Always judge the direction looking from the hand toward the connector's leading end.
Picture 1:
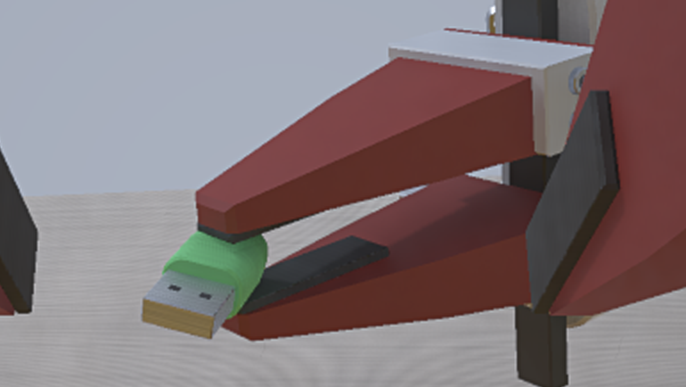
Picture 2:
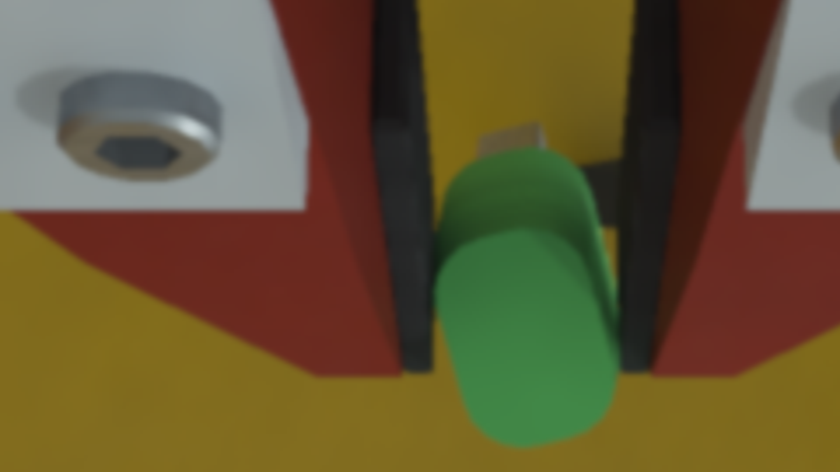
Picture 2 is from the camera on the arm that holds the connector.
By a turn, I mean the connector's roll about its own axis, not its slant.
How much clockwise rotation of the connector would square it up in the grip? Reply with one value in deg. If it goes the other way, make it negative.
15.1
